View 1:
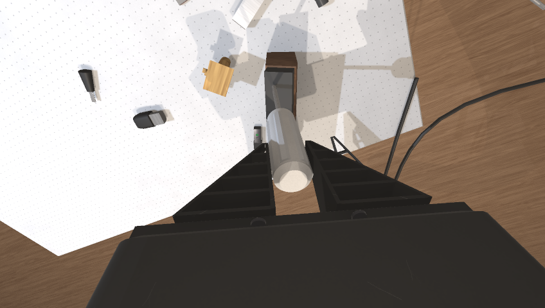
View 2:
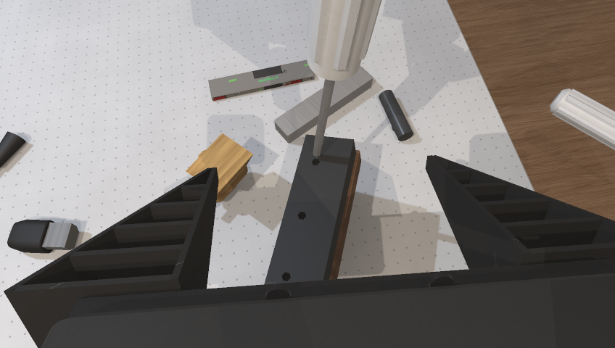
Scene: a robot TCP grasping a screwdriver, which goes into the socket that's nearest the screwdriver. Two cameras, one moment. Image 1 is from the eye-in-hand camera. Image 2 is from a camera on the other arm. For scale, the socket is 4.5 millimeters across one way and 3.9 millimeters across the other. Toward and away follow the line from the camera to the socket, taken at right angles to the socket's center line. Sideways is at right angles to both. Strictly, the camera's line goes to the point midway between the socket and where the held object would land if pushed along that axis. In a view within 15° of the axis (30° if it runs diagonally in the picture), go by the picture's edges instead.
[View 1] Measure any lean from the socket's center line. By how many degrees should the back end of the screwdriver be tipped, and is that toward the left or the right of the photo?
12°, toward the left.
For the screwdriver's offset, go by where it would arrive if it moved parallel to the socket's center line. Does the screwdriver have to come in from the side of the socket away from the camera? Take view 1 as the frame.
No
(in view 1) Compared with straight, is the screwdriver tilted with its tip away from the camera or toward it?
It's tilted with its tip away from the camera.
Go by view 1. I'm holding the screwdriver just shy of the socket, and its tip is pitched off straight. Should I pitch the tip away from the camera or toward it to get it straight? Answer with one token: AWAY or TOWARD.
TOWARD
